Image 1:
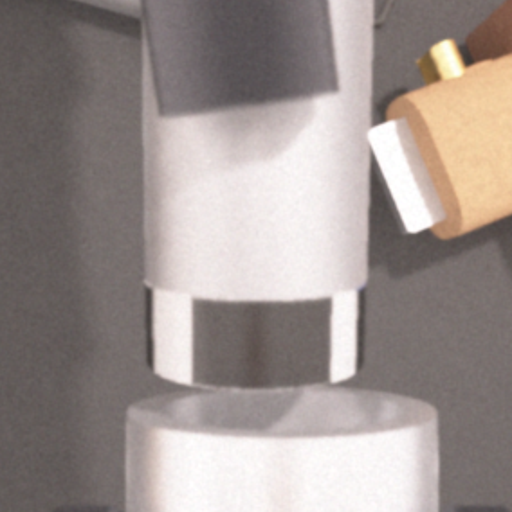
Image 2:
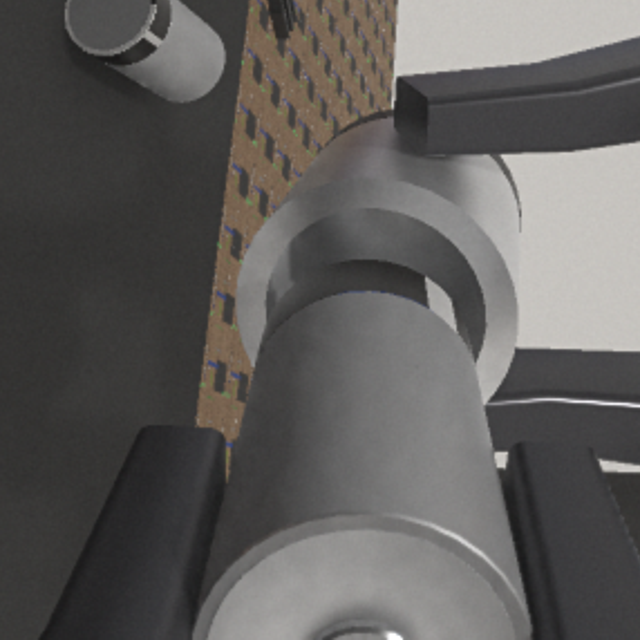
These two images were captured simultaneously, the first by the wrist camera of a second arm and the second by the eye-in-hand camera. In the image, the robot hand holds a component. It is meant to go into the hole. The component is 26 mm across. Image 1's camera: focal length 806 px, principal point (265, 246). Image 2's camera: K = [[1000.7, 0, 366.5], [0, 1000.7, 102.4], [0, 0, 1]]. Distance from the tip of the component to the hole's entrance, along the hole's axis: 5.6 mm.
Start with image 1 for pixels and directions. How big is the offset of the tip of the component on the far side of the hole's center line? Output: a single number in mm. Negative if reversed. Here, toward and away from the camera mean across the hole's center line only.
+0.1
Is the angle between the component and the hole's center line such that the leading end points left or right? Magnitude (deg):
1° left
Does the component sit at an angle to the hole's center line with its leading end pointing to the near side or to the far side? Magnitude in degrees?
9° to the far side
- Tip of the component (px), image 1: (255, 360)
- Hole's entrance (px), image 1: (281, 407)
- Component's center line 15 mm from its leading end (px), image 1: (256, 236)
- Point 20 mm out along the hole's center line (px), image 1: (281, 240)
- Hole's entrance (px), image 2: (374, 314)
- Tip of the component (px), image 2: (365, 357)
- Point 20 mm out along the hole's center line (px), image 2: (346, 391)
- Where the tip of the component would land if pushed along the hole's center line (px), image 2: (372, 337)
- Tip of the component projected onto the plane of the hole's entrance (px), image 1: (255, 407)
